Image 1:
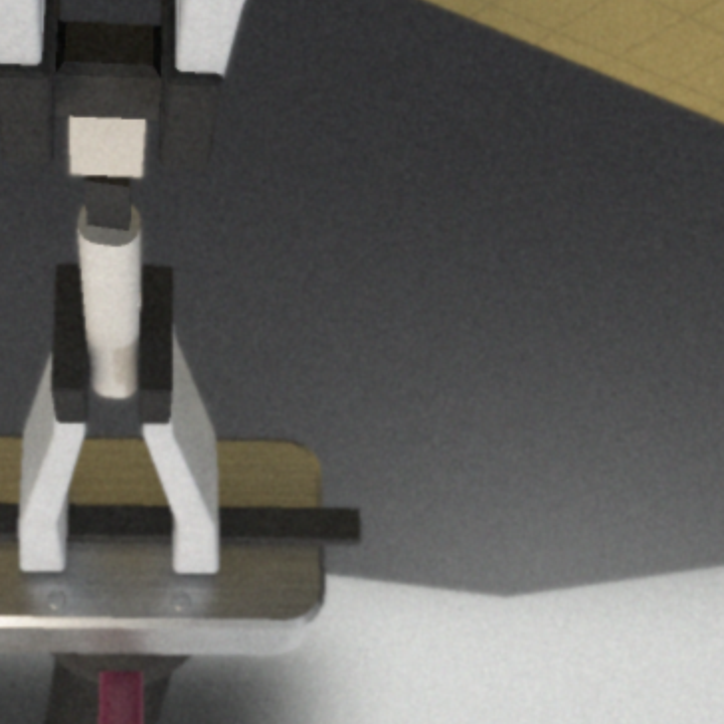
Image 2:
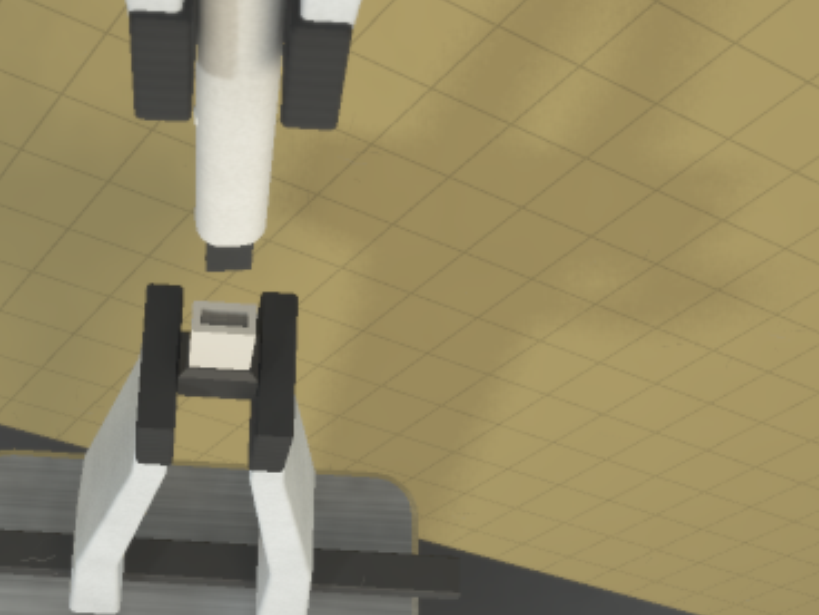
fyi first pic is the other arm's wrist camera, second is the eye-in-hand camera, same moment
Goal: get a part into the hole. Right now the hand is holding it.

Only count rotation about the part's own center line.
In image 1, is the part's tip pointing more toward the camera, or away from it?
Toward
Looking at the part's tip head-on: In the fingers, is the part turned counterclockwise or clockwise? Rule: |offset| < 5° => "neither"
Clockwise
